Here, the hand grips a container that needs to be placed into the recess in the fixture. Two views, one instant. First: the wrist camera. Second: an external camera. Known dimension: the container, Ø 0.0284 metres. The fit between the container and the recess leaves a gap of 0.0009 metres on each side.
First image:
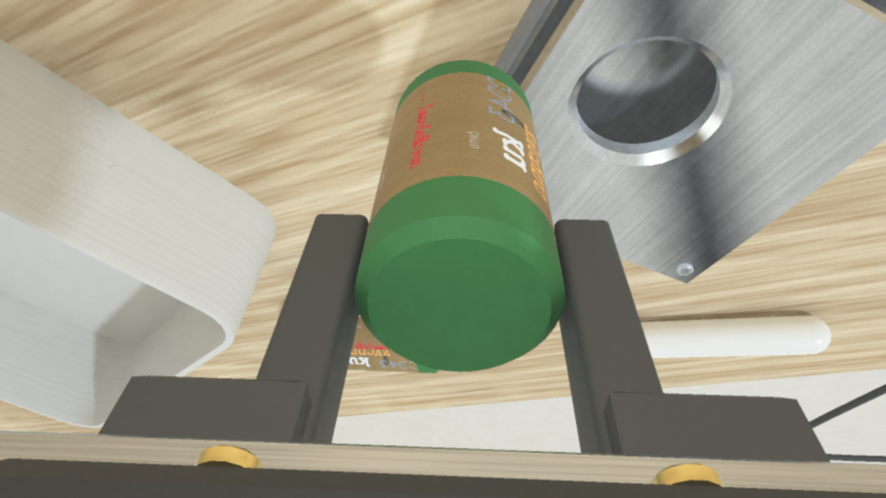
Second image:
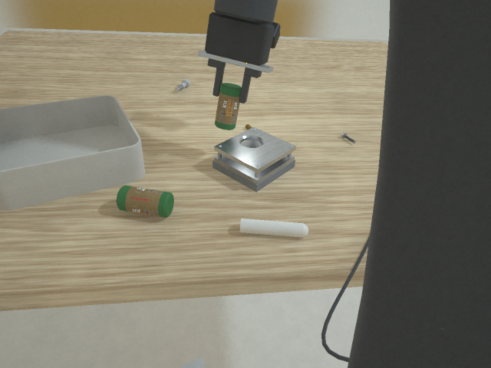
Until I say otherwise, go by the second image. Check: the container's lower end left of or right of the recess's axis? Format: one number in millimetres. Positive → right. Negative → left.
-36.9
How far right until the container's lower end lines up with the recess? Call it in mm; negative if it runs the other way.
36.9
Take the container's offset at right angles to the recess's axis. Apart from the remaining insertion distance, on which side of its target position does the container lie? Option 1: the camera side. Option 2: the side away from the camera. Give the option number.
2
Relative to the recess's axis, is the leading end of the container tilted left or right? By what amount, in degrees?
8° left
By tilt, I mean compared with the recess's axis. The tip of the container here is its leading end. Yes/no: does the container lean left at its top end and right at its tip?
no
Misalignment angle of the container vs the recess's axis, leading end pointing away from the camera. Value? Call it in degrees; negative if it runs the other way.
-10
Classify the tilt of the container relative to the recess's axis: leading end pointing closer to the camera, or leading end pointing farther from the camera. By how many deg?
10° closer
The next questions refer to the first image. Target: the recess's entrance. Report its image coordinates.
[646, 107]
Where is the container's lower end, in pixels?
[463, 123]
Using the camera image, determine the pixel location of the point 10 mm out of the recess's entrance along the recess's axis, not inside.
[651, 136]
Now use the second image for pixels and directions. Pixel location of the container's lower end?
[224, 127]
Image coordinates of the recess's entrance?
[251, 141]
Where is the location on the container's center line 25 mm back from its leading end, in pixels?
[227, 109]
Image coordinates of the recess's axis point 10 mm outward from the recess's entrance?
[251, 134]
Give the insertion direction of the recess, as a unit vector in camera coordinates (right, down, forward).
[-0.06, 0.81, 0.59]
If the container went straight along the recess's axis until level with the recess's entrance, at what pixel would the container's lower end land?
[224, 135]
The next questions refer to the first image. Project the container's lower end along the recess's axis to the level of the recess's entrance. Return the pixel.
[468, 88]
